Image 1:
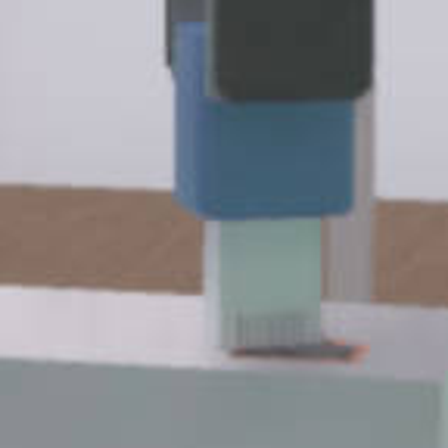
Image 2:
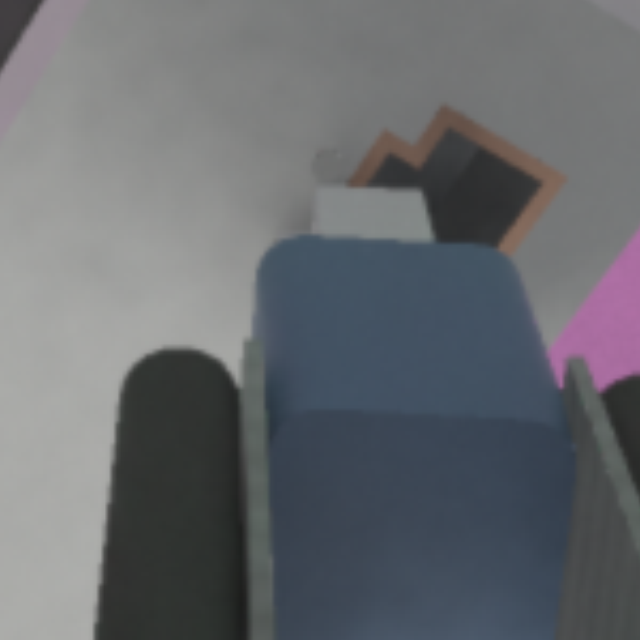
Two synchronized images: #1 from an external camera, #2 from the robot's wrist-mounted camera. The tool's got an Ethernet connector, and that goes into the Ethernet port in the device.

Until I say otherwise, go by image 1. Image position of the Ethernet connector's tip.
(262, 341)
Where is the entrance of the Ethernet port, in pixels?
(300, 351)
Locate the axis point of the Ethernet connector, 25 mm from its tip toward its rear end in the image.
(264, 118)
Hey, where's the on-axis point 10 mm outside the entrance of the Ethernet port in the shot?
(301, 261)
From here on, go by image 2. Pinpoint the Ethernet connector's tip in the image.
(360, 271)
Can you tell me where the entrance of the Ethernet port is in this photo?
(441, 231)
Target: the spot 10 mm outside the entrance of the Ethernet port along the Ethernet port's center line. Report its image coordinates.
(460, 298)
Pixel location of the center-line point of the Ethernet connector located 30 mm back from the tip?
(401, 522)
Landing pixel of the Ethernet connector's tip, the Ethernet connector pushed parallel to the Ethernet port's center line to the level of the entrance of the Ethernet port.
(360, 270)
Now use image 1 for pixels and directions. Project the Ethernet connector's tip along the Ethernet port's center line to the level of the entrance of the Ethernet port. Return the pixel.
(262, 343)
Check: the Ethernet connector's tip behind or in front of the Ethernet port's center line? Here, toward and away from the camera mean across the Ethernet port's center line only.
behind
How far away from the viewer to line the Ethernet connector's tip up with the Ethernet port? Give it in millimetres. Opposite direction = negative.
-3.9
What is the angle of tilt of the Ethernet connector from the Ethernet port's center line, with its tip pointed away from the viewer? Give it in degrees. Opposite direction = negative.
0
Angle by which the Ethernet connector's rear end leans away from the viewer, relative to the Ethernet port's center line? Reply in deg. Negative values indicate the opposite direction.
0
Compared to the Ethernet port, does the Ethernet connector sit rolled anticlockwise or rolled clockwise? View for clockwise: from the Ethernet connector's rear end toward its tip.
anticlockwise
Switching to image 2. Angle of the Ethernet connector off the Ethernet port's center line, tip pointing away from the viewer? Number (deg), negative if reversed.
0
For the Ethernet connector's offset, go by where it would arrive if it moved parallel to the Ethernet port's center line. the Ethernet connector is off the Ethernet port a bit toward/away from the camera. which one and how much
away, 1.5 mm
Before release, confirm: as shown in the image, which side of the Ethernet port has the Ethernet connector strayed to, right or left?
Left
